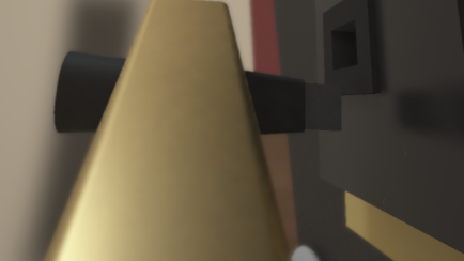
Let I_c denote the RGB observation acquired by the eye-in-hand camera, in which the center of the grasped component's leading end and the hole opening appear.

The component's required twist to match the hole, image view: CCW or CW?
CCW
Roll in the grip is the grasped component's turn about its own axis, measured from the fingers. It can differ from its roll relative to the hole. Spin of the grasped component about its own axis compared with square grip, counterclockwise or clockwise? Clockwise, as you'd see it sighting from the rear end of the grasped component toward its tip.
counterclockwise
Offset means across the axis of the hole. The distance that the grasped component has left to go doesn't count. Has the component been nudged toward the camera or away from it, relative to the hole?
Toward it
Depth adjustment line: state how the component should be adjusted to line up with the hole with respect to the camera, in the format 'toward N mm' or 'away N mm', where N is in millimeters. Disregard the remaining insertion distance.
away 10.1 mm
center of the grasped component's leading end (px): [329, 105]
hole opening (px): [343, 46]
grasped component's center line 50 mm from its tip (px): [85, 91]
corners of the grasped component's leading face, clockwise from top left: [319, 85], [341, 86], [341, 130], [320, 123]
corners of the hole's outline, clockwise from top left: [331, 30], [355, 18], [357, 64], [332, 70]
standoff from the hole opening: 7.1 mm
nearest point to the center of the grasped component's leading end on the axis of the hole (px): [314, 44]
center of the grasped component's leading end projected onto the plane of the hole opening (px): [363, 107]
